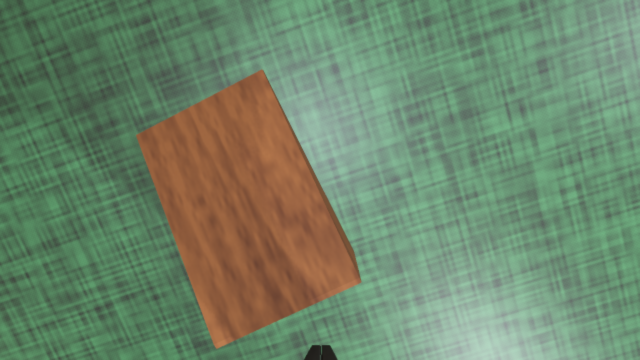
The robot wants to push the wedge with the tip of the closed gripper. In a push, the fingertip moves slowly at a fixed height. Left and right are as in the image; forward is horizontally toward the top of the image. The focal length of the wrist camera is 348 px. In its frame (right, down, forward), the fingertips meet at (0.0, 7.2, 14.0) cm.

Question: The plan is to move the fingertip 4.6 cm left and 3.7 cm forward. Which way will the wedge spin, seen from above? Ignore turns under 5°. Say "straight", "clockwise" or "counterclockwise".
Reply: clockwise

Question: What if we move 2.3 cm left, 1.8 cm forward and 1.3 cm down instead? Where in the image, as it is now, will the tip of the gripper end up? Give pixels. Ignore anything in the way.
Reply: (268, 299)

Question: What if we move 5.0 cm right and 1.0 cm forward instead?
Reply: (447, 334)
